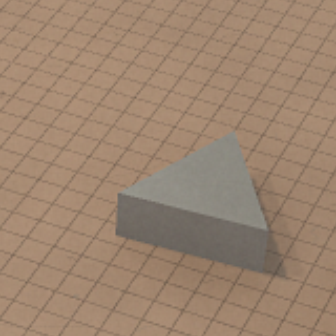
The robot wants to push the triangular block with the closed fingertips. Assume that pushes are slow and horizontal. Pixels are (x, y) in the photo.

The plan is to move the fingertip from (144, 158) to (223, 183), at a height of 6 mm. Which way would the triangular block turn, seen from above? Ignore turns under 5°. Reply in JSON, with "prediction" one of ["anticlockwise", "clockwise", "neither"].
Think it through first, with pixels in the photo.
In the photo, it goes mostly right.
The center of mass is at (204, 204). Projected to the push's height, it's at (203, 213).
The push's line passes above the center of mass.
Pushing right, above the center of mass, turns it clockwise.
Answer: {"prediction": "clockwise"}
